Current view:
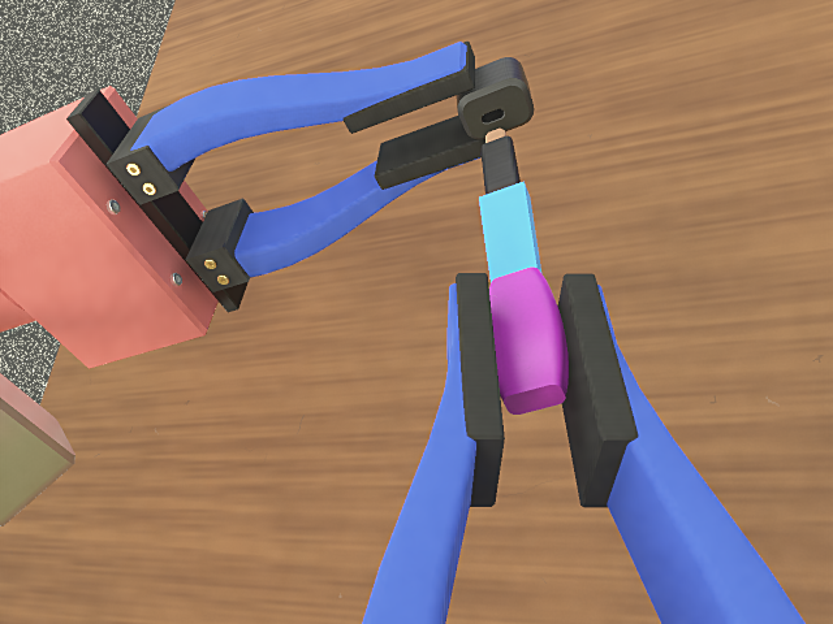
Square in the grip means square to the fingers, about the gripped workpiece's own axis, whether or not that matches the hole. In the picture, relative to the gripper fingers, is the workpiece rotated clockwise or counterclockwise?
It's rotated counterclockwise.
